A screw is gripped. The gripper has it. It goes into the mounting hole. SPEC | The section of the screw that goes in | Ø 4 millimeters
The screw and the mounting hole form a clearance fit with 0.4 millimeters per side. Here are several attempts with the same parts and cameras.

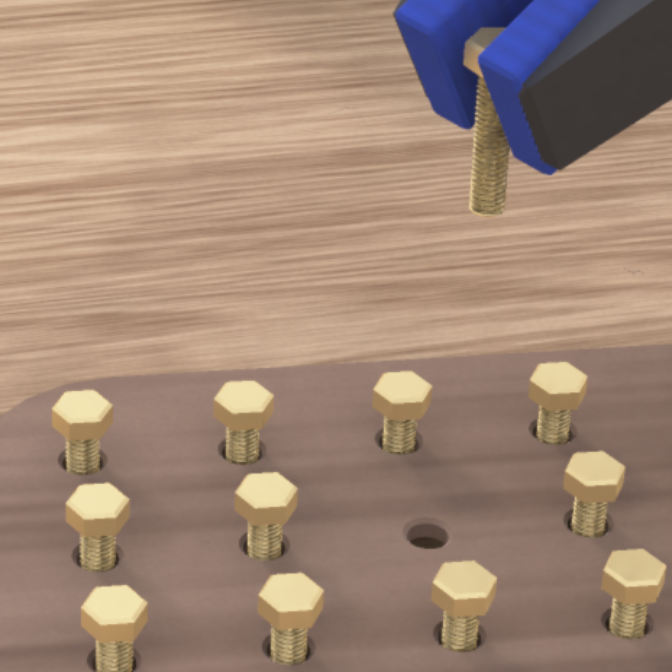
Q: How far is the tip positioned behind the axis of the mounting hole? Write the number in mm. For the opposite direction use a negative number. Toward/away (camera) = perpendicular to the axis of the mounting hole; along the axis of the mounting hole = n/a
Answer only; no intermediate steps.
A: 1.1
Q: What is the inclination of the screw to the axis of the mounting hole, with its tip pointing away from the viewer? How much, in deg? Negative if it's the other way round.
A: -1.3
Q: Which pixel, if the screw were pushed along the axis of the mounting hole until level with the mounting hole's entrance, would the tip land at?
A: [457, 529]

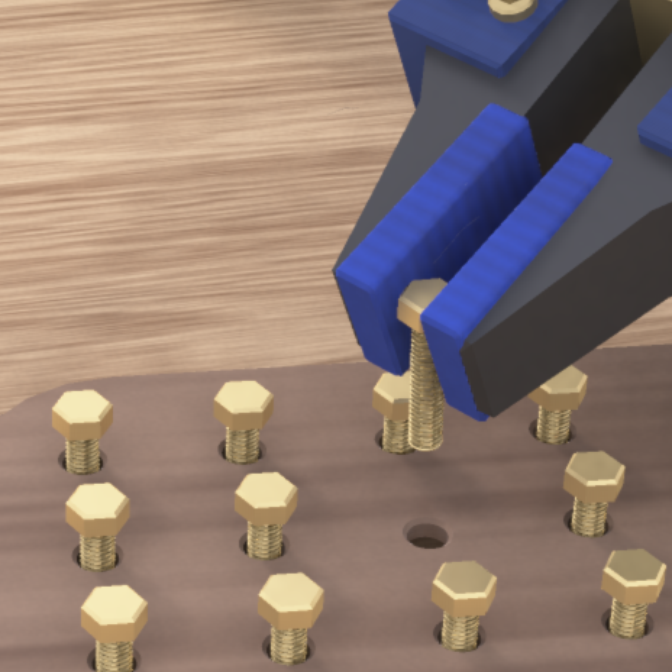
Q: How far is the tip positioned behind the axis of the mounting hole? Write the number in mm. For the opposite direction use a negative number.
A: -0.6
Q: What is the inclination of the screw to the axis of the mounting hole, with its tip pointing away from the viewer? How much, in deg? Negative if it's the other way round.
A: 0.9
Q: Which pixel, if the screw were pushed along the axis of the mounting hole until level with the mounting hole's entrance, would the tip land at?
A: [417, 535]

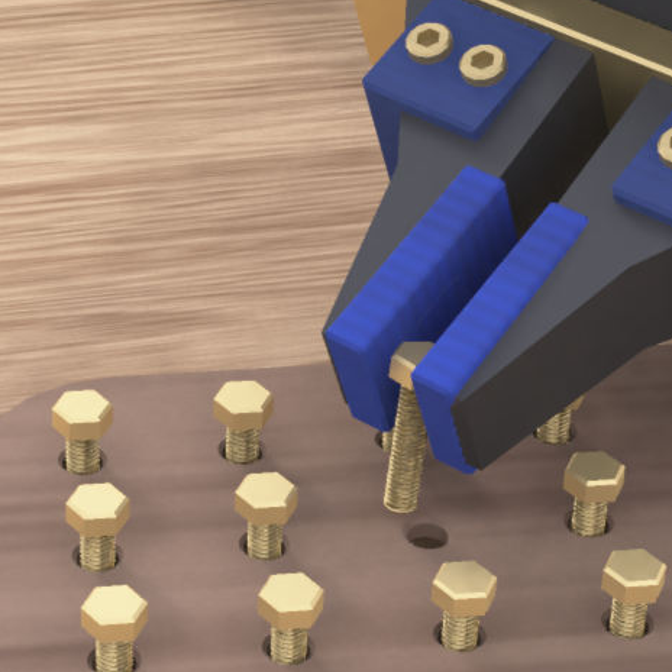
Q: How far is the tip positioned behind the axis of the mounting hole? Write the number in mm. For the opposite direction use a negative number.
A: 2.4
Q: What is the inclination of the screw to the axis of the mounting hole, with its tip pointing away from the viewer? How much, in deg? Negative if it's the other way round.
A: -5.8
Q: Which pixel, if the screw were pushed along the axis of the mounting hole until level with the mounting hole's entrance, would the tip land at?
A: [398, 517]

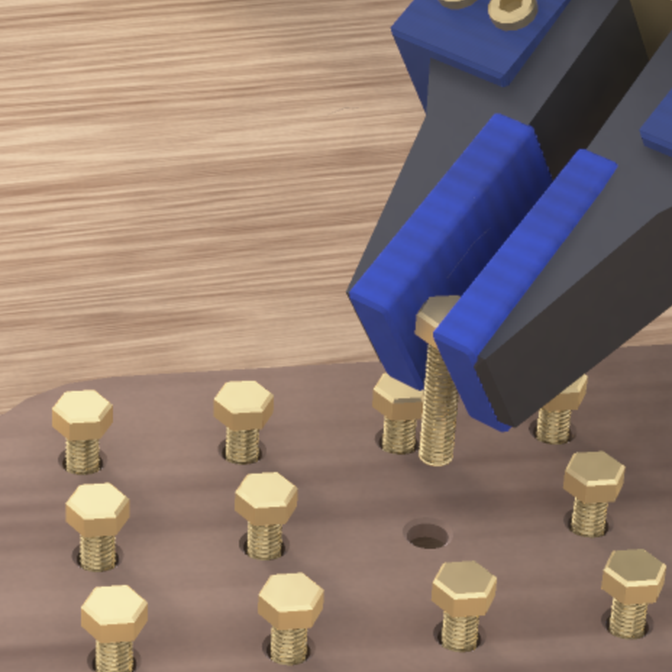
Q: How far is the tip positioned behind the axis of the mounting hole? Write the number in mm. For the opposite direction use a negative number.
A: 0.3
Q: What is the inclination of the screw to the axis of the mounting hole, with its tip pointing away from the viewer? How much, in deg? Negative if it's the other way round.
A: 0.6
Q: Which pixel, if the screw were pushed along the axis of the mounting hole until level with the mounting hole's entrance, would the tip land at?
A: [429, 531]

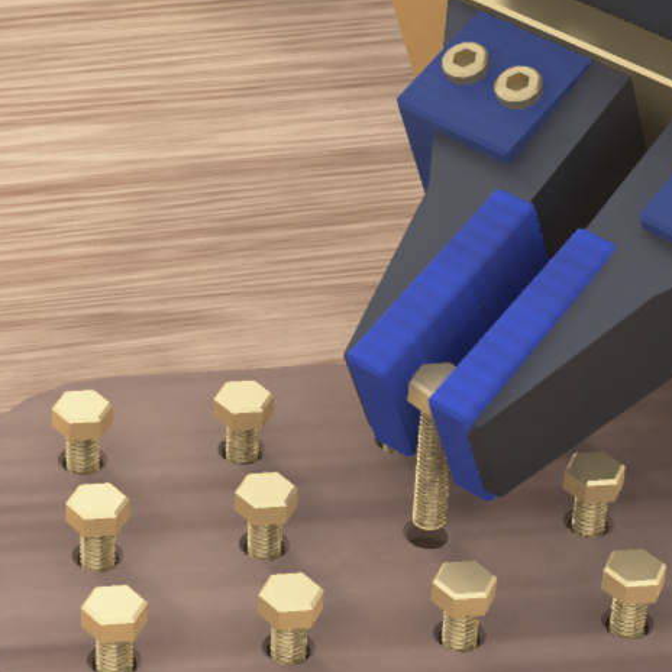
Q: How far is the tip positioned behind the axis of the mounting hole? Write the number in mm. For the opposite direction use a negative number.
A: 0.0
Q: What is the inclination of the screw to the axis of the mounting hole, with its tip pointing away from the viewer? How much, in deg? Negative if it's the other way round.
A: 0.0
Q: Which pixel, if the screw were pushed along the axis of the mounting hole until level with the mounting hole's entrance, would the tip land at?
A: [428, 533]

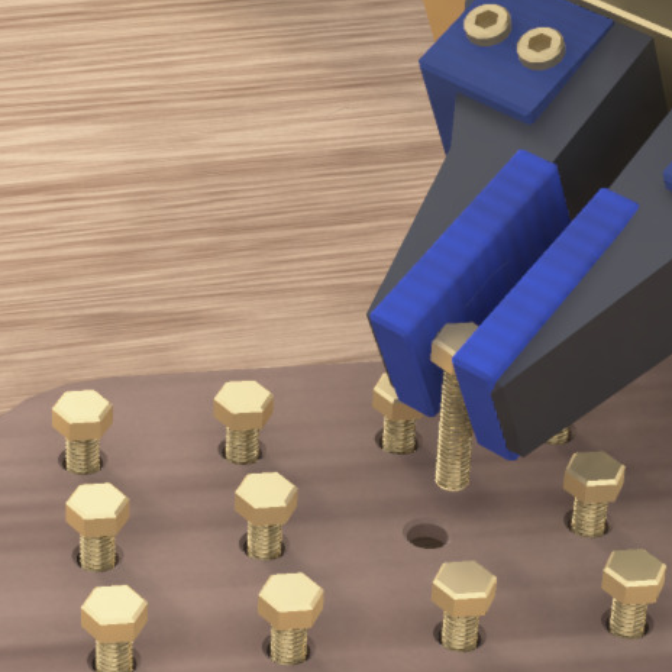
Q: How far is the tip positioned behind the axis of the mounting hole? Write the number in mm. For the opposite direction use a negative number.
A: 2.7
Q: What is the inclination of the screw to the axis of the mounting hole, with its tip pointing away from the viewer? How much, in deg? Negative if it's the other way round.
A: -0.2
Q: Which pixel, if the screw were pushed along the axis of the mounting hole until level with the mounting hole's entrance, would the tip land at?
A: [448, 520]

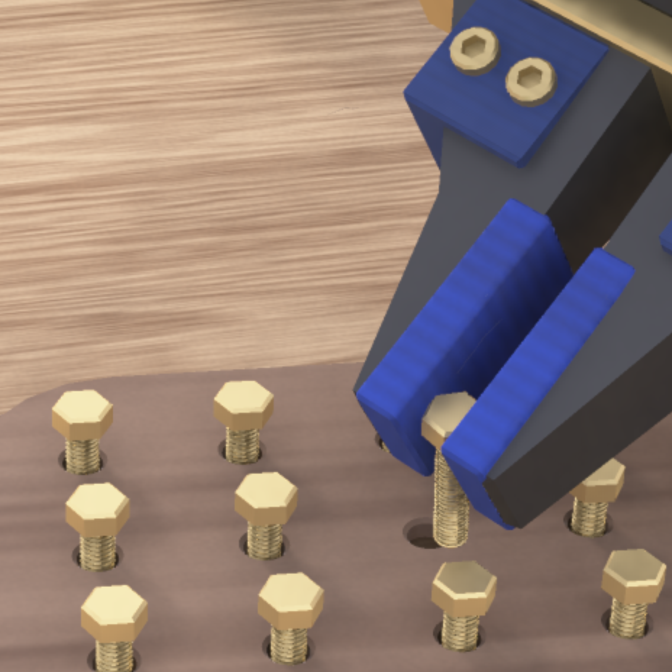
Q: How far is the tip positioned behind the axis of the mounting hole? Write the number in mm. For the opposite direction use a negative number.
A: -8.3
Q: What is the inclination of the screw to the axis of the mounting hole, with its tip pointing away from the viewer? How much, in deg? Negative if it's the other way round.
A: 11.1
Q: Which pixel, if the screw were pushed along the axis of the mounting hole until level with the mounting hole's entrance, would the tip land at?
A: [446, 580]

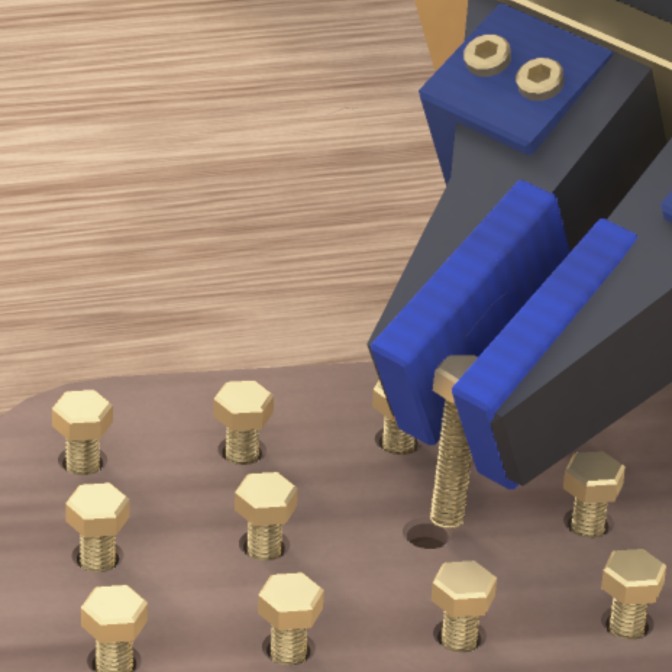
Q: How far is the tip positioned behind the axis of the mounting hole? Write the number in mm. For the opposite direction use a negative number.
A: 1.0
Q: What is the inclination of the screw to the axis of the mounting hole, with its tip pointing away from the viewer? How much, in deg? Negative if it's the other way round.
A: -6.4
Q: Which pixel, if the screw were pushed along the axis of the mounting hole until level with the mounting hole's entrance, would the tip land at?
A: [445, 529]
